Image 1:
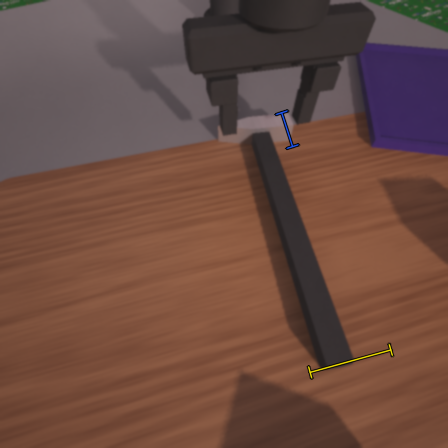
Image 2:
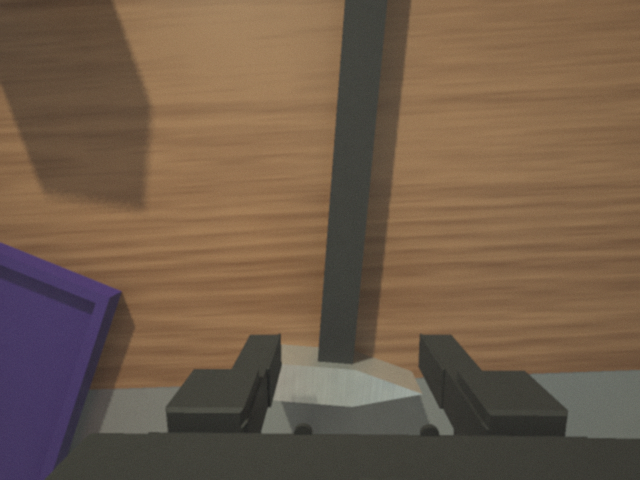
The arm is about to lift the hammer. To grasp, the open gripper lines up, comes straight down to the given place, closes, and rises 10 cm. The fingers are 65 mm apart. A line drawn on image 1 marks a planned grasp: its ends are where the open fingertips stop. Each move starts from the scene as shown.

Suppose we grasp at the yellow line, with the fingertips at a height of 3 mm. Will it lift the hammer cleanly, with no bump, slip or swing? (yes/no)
no

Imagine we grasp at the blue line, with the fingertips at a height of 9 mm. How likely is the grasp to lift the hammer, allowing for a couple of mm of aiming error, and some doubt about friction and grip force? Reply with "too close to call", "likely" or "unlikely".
likely
